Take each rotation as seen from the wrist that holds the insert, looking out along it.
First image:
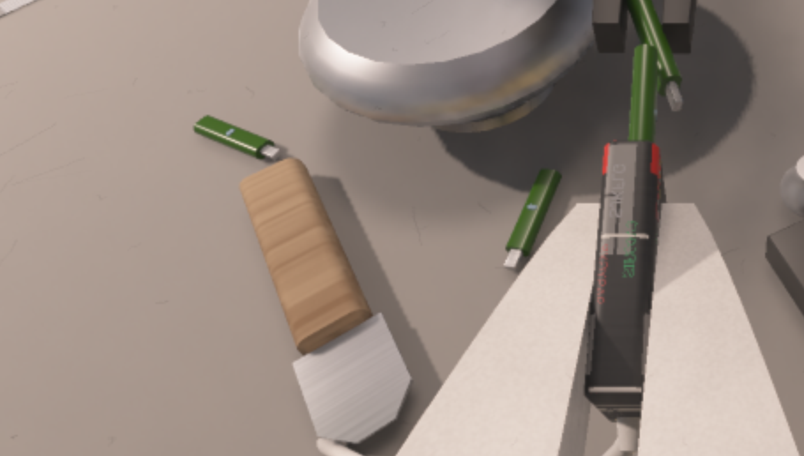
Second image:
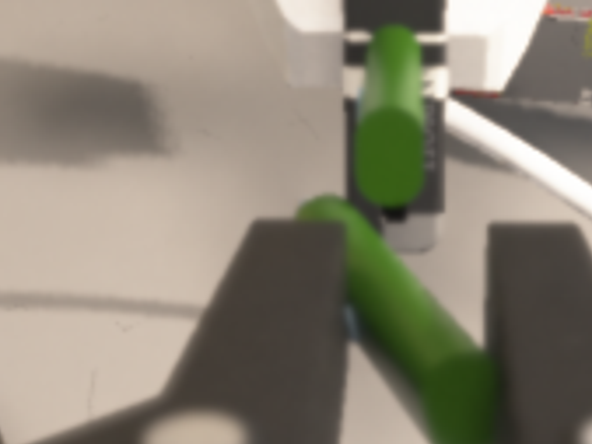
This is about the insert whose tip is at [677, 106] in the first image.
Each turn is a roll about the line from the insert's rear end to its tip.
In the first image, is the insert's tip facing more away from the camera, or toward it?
Toward
